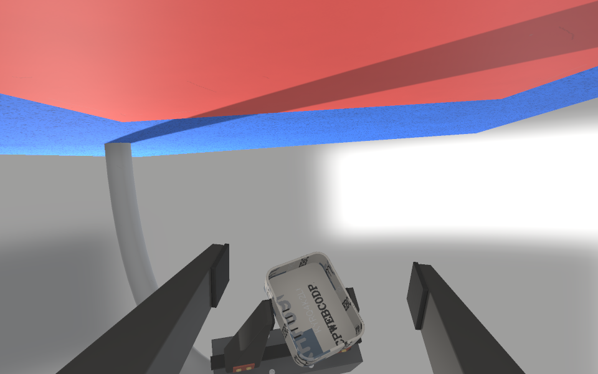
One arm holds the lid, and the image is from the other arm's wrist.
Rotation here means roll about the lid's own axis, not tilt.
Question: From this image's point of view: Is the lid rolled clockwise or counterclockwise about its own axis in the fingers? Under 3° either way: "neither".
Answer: Counterclockwise
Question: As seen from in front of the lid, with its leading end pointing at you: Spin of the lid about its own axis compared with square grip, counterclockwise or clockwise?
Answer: Counterclockwise
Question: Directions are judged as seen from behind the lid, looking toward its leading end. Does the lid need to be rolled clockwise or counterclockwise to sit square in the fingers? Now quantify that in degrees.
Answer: 13.9° counterclockwise
